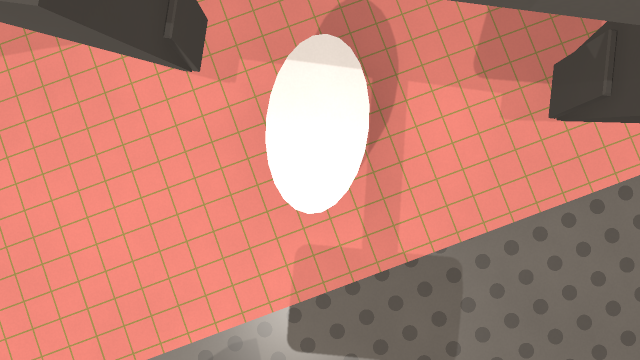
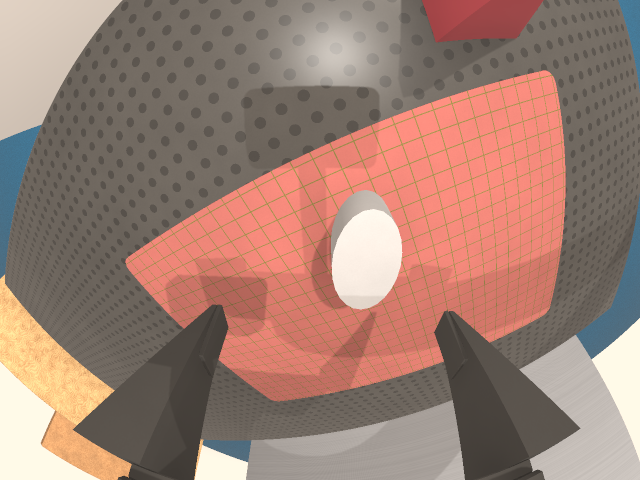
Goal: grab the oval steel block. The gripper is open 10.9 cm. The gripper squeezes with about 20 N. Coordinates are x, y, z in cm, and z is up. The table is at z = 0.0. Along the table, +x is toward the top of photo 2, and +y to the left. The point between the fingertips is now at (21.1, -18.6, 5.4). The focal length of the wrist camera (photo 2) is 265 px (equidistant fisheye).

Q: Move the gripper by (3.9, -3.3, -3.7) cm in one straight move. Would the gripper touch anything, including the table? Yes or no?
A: No
